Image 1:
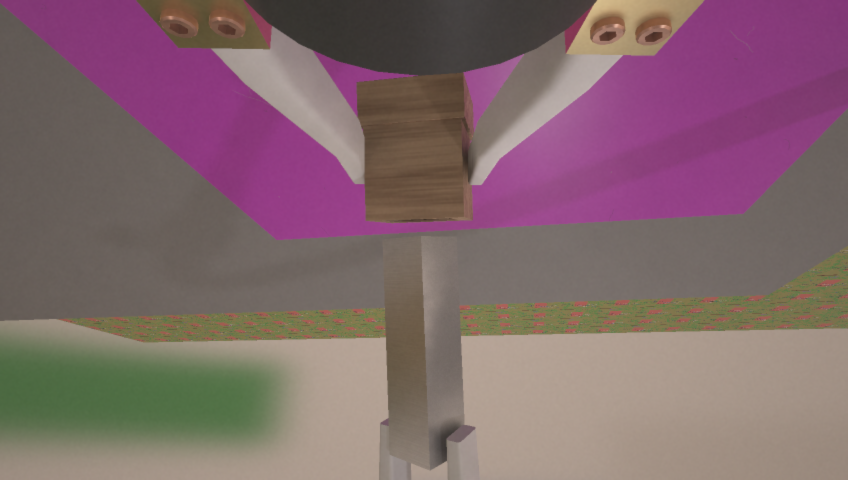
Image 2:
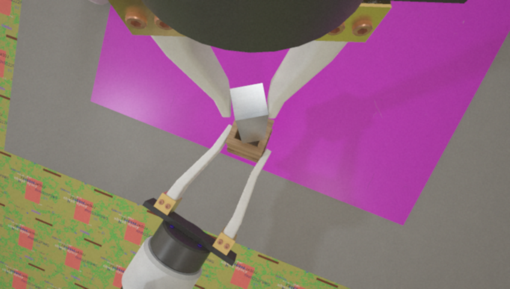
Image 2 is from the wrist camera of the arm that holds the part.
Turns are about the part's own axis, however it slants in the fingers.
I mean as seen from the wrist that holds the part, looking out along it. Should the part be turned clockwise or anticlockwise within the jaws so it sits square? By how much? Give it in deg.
Clockwise, 11°
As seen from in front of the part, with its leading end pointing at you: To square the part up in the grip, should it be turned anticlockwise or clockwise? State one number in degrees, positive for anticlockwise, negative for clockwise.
+11
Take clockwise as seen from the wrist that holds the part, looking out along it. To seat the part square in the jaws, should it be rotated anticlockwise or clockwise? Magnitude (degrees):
Clockwise, 11°
